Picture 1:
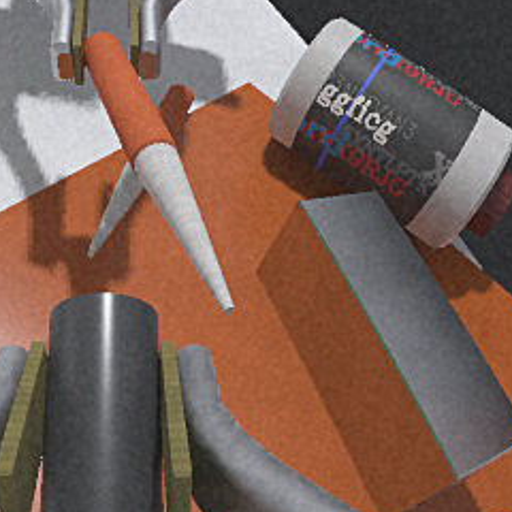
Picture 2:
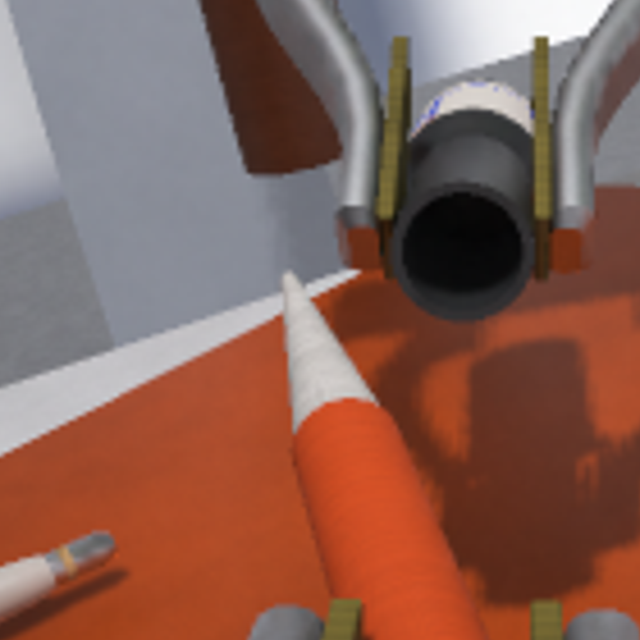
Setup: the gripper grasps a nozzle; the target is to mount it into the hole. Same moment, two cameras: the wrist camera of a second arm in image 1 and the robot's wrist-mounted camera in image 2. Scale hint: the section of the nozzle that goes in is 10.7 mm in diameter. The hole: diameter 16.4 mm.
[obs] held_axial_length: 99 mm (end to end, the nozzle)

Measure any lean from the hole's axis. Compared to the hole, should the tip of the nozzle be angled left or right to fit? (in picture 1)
Left.
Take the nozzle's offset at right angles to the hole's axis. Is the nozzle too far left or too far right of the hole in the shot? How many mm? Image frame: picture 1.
Right, 22.9 mm
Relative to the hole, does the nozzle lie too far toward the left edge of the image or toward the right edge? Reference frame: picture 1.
It lies too far toward the right edge.
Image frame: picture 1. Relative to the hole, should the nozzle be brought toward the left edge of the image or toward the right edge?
It should be brought toward the left edge.
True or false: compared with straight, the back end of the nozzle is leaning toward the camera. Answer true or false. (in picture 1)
false
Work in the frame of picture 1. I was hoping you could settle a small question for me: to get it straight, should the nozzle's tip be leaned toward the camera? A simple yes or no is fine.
No
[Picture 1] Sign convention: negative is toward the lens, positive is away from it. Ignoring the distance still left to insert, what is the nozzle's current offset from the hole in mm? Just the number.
4.6
